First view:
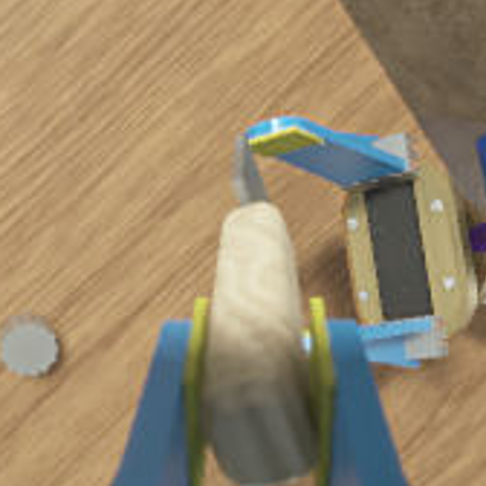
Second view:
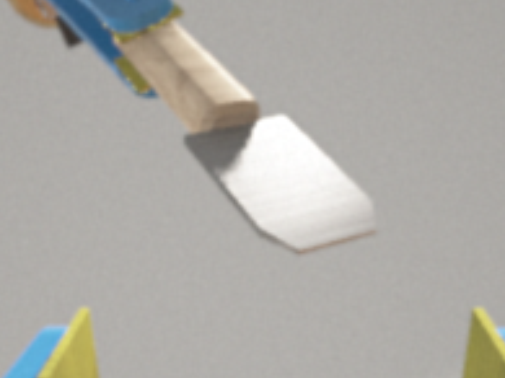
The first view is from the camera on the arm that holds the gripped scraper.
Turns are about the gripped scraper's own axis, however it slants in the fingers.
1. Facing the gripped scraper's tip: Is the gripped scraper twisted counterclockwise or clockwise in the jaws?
Clockwise
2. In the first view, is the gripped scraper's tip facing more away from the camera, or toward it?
Away
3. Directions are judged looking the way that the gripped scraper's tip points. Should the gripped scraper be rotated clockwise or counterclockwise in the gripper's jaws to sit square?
Clockwise
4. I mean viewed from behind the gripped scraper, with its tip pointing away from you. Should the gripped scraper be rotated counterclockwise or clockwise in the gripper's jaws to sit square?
Clockwise
